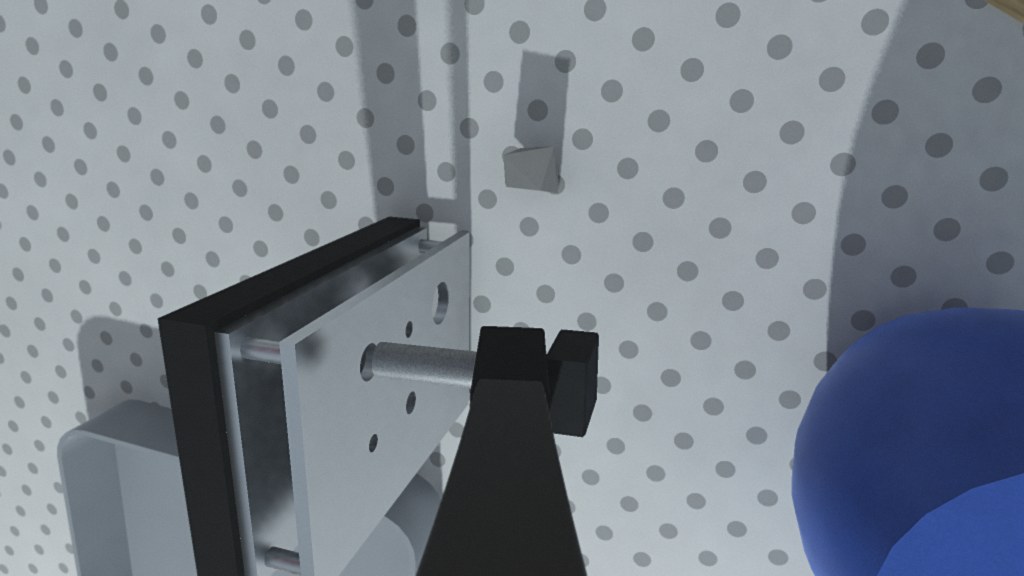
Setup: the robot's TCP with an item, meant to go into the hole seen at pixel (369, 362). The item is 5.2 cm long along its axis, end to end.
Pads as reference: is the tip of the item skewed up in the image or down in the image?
Down

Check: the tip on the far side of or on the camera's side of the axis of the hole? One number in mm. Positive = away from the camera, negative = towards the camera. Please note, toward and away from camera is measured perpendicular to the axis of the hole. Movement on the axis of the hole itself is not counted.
-13.5

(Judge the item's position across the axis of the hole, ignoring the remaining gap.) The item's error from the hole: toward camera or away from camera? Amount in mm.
Toward camera, 13.5 mm.

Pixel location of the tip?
[380, 359]

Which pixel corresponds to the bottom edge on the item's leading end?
[377, 377]

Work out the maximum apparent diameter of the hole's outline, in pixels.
39 px

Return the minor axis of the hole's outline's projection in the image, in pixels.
17 px

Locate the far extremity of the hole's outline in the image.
[378, 363]

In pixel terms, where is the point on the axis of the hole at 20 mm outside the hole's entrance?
[439, 373]

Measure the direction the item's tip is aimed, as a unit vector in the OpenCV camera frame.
[-0.96, -0.07, 0.25]

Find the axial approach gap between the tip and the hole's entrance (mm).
9.3 mm

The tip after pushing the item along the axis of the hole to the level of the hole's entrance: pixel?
[345, 354]

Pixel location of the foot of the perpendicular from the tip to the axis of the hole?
[401, 367]
